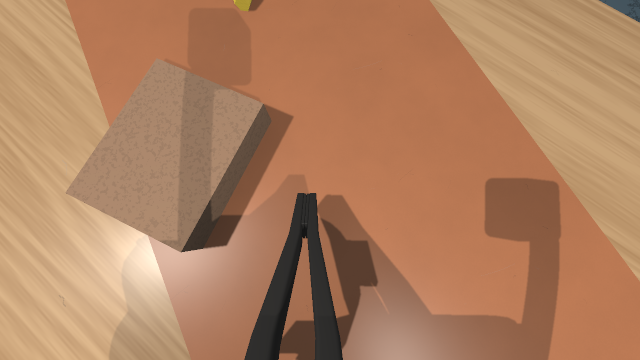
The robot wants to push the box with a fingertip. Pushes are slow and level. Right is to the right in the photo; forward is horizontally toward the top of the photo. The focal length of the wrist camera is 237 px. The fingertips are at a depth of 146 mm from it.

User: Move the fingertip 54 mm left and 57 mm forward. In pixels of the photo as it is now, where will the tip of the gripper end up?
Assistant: (227, 116)

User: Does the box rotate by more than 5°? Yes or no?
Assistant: Yes

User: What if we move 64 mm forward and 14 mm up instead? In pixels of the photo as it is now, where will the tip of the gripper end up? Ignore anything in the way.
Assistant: (306, 94)

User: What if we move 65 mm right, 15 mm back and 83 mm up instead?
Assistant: (543, 221)

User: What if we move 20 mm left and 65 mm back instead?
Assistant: (269, 316)

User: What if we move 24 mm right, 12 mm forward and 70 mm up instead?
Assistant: (364, 139)

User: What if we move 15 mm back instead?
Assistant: (307, 225)

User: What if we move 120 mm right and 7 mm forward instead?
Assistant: (502, 189)

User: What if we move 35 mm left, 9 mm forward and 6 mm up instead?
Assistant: (248, 184)
